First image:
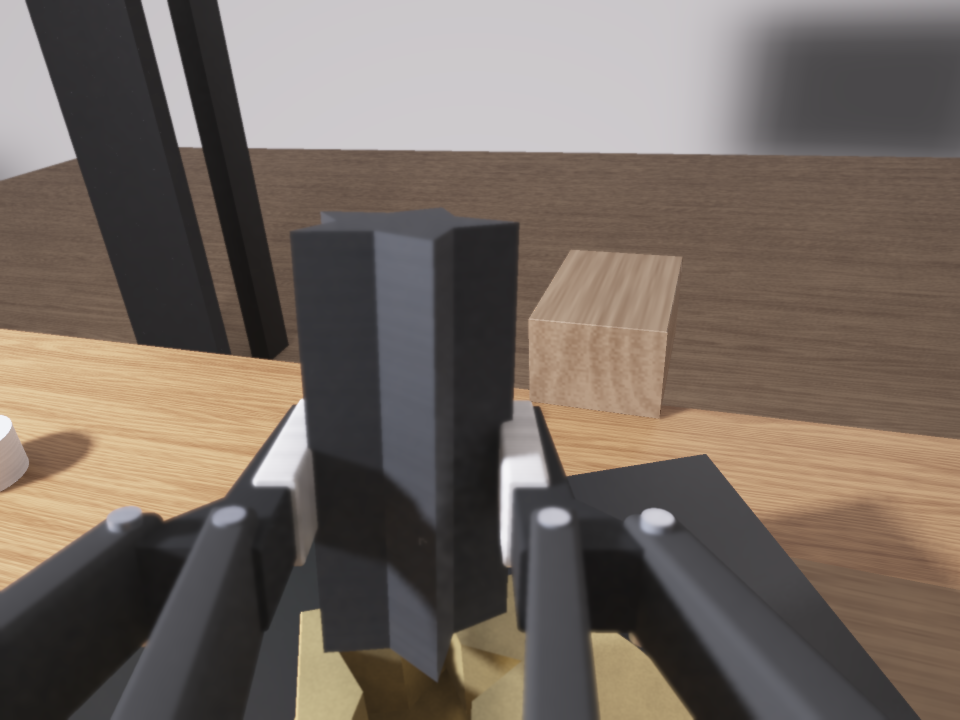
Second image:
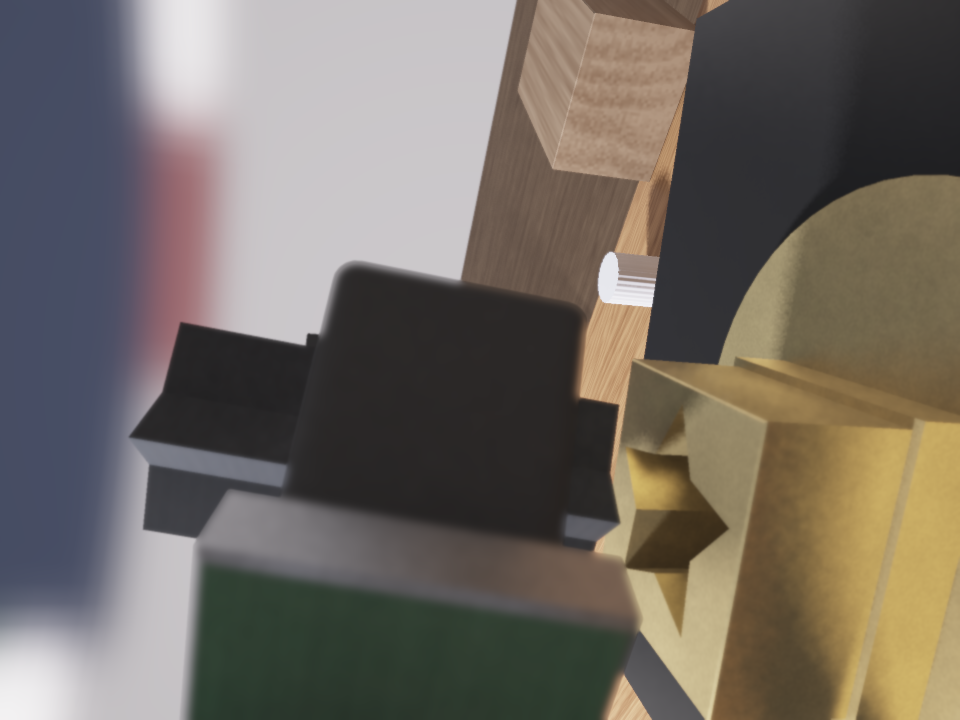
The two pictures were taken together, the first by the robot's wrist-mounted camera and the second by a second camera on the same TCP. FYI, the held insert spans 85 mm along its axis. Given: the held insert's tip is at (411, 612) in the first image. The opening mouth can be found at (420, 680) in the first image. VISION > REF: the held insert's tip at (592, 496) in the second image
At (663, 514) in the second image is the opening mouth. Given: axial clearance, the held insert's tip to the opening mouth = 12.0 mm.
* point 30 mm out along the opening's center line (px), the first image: (406, 581)
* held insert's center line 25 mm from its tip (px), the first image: (409, 513)
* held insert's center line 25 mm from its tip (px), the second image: (472, 474)
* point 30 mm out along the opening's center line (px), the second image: (517, 510)
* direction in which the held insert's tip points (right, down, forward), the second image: [0.98, 0.19, 0.08]
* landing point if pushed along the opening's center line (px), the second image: (646, 497)
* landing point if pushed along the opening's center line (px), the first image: (416, 648)
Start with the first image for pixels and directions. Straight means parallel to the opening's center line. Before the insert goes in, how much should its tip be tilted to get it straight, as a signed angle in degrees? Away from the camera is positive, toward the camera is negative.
+8°
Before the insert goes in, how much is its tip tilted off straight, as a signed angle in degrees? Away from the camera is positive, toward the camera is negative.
-8°
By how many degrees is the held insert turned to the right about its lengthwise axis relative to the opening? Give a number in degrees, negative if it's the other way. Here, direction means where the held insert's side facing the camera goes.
-10
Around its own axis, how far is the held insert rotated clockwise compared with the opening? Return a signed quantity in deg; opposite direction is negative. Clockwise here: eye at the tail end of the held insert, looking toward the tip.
10
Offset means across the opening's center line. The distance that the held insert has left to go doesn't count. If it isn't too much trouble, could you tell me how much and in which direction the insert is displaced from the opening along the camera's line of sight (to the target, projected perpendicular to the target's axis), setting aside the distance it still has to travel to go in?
8.3 mm away from the camera
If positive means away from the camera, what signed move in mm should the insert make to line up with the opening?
-8.3 mm
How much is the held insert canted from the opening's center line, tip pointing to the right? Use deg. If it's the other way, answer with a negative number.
-5
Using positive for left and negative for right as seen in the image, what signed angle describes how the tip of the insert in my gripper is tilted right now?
5°
